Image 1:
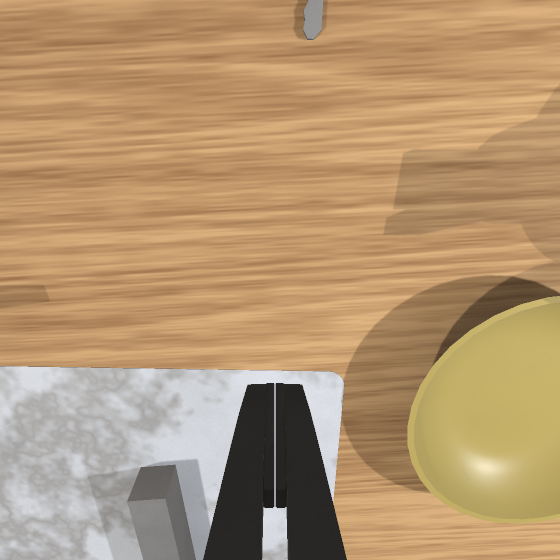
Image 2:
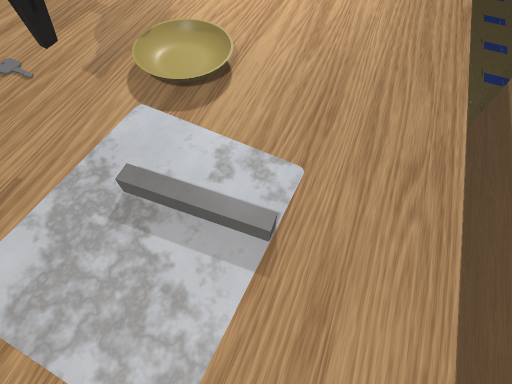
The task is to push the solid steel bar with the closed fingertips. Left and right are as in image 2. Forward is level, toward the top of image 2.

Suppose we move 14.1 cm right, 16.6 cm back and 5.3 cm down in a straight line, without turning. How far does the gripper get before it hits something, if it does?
All the way
